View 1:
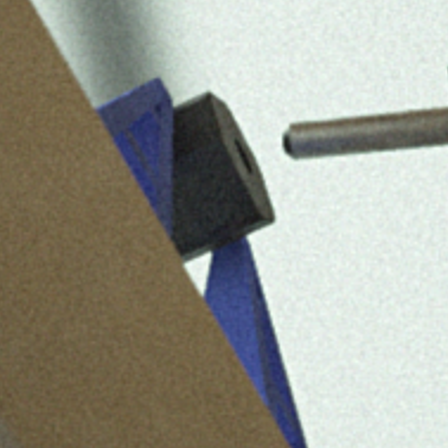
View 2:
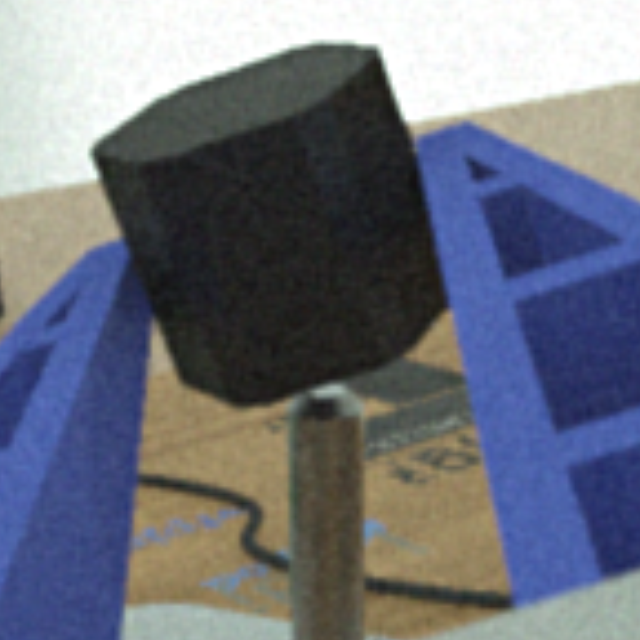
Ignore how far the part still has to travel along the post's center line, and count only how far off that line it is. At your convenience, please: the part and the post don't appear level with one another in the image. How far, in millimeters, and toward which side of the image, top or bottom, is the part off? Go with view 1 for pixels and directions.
Toward the bottom, 1.8 mm
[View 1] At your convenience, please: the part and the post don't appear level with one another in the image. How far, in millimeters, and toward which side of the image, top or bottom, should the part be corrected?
Toward the top, 1.8 mm
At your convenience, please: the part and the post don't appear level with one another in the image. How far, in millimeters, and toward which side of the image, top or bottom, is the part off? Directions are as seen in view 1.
Toward the bottom, 1.8 mm
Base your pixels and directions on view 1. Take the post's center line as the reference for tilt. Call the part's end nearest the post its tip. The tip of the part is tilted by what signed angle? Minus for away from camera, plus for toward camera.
+2°
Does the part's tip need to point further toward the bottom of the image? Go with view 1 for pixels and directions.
Yes
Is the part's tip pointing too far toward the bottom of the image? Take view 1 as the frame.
No
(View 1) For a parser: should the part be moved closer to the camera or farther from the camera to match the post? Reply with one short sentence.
It should be moved farther from the camera.
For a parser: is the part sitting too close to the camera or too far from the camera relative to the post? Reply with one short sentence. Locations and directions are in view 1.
It is too close to the camera.
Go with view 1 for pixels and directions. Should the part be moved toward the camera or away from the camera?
away from the camera
